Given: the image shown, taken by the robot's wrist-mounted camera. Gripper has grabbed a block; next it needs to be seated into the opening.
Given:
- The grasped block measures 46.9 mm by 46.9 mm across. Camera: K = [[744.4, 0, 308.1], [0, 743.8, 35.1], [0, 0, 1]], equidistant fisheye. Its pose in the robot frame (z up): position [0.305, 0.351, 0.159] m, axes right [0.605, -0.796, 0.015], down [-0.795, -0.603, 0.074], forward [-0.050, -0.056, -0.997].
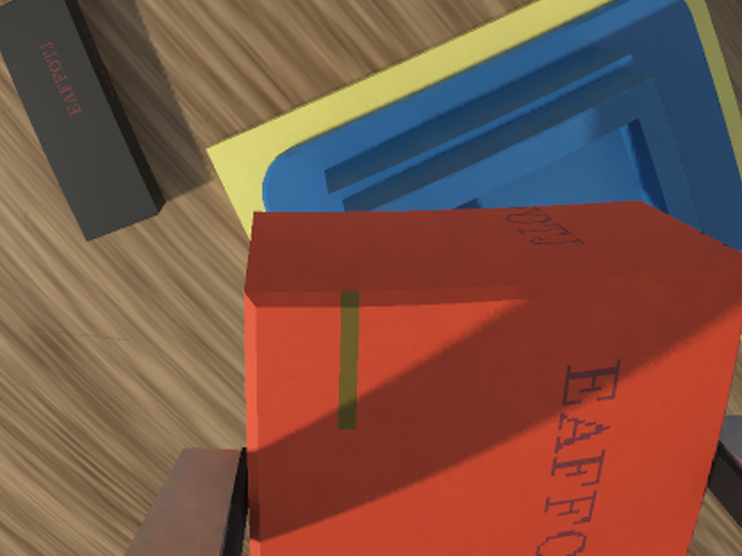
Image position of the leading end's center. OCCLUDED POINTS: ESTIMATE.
(445, 384)
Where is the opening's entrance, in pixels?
(561, 291)
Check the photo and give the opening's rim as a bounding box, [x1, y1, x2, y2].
[390, 117, 700, 441]
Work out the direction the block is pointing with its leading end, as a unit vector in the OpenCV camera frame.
[-0.04, -0.03, 1.00]
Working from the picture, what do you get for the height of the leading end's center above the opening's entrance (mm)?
39.0
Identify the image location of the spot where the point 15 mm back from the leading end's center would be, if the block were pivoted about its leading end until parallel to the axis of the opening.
(469, 452)
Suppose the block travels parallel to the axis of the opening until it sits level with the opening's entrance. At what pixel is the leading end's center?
(403, 270)
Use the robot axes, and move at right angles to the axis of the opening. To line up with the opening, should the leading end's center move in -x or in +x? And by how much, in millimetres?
13.1 mm +x
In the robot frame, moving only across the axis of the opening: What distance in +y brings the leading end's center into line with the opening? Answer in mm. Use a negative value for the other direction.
-27.1
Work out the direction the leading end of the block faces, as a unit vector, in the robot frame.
[-0.05, -0.01, -1.00]
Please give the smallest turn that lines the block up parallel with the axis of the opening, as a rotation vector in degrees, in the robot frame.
[0, -3, 0]
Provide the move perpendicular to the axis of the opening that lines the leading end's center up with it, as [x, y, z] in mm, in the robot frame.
[13.1, -27.1, 0.0]
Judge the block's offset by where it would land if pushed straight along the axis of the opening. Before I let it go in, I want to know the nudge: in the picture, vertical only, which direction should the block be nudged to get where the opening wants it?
Down
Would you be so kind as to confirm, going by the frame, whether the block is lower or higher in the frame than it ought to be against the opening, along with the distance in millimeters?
Higher, 6.0 mm
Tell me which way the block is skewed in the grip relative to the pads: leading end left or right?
Left
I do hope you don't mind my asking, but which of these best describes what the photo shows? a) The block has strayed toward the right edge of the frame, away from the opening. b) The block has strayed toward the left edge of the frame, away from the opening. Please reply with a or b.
b
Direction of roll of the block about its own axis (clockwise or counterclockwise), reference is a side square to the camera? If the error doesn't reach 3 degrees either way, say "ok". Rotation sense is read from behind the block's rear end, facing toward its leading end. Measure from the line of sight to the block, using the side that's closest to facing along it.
Clockwise
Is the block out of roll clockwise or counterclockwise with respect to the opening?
Clockwise
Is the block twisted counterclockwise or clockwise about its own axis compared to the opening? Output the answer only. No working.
Clockwise
